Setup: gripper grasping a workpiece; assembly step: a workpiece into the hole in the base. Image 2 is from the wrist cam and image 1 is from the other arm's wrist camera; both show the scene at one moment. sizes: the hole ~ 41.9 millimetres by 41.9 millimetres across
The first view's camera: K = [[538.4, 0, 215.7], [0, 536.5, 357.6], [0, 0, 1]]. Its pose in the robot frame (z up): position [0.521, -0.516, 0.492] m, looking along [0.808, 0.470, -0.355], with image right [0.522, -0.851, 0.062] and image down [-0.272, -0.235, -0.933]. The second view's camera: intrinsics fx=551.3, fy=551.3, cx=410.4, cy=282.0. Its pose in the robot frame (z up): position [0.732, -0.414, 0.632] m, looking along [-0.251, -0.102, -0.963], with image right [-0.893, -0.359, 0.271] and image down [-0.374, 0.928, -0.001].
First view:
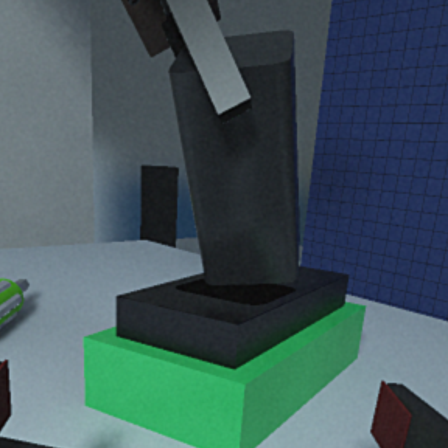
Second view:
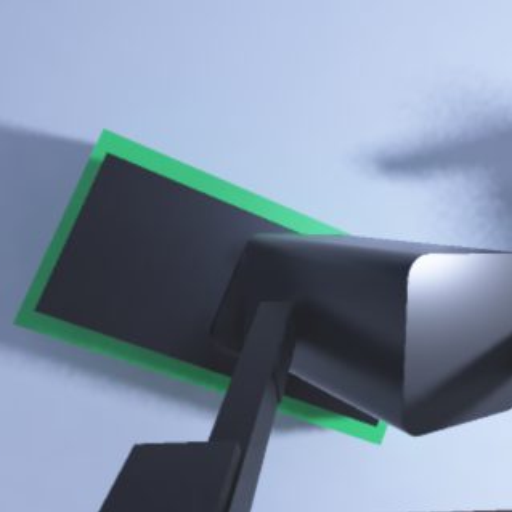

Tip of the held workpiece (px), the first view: [253, 257]
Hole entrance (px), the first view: [236, 288]
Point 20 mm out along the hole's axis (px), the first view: [240, 241]
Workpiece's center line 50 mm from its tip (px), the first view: [241, 135]
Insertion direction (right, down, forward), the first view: [-0.06, 0.93, 0.35]
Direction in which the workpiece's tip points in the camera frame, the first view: [0.13, 0.72, 0.68]
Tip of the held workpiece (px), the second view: [300, 291]
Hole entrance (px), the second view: [287, 309]
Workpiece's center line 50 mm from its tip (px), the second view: [395, 318]
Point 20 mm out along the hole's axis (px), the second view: [290, 312]
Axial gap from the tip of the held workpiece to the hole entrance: 14.2 mm
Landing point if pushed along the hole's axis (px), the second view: [296, 291]
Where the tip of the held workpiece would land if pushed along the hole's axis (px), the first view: [250, 291]

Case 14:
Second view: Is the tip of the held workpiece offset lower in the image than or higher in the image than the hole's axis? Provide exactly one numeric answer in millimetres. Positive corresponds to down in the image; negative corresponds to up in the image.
-6.3

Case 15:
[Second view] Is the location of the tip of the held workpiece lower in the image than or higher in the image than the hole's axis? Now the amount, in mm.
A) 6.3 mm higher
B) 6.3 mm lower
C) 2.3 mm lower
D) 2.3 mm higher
A

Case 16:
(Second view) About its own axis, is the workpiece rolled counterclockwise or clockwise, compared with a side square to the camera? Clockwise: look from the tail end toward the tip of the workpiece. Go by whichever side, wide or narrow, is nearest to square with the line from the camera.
Counterclockwise

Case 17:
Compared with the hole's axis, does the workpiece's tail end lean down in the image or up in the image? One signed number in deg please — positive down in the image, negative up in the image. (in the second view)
7

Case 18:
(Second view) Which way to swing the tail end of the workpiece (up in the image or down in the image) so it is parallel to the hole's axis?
Up

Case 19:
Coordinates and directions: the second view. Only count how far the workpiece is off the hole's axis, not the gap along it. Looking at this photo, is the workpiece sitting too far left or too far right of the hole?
It's sitting too far right.

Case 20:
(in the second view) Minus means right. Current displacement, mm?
-3.2 mm

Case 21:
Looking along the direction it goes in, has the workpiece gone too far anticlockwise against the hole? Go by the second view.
Yes

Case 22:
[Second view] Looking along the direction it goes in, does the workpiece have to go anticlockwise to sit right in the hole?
No
